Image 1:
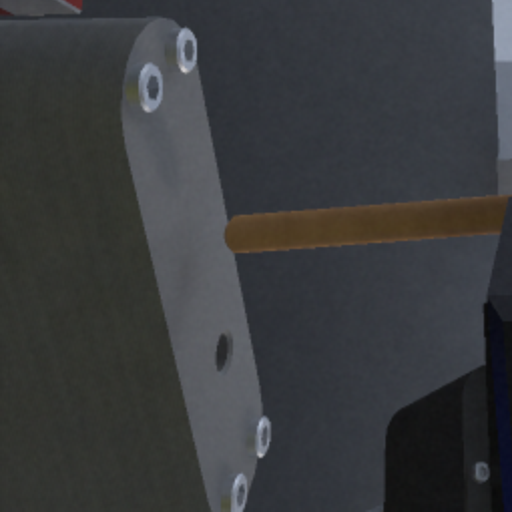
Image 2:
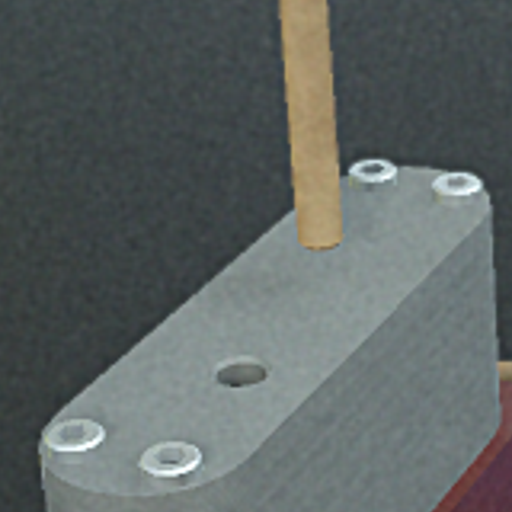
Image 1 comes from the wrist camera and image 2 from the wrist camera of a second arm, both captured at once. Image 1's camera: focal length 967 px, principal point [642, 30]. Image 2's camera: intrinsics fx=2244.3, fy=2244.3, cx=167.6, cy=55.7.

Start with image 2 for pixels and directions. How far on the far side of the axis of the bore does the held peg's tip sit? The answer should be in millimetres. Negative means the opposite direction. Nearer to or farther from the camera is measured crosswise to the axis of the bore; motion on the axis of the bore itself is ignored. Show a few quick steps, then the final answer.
Image 2: leading end at [321, 245], bore at [240, 370]
Image 1: leading end at [229, 234], bore at [224, 352]
Let g be the gap along the axis, d the offset away from image 2's camera, and s the offset to the right in image 2
s ≈ 8.9 mm
In image 2 it looks 11.8 mm out along the axis: 0.87 g + 0.49 d - 0.01 s = 11.8
In image 1 it looks -0.7 mm out along the axis: 0.94 g - 0.33 d + 0.11 s = -0.7
Solving: g = 4.1 mm, d = 16.9 mm
=> 16.9
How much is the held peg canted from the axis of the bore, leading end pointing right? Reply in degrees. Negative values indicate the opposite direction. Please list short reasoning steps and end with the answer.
Leading end at [321, 245]
20 mm back along its center line: [307, 56]
If it were straight, that would be at [306, 63]
The difference has a component of 1.3 px right
At about 10.16 px/mm, that's 1.3 / 10.16 = 0.1 mm
Its tail end leans asin(0.1 / 20) = 0° that way
=> 0
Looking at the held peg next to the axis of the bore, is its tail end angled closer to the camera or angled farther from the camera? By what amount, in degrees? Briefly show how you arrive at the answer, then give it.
If it were straight, the held peg would be seen about 64° from end-on
It's seen about 69° from end-on
Its tail end leans 69 - 64 = 5° farther from the camera, so its leading end points closer to the camera
=> 5 deg farther
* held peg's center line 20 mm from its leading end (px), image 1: [388, 222]
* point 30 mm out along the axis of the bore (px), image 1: [451, 344]
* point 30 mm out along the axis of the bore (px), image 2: [213, 79]
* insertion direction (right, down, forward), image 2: [0.09, 0.93, 0.36]
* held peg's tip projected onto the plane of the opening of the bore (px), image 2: [323, 282]
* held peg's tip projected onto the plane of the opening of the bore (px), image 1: [196, 235]
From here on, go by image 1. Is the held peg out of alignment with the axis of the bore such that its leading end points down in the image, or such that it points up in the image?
down
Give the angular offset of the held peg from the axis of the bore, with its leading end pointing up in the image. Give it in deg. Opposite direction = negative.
-2
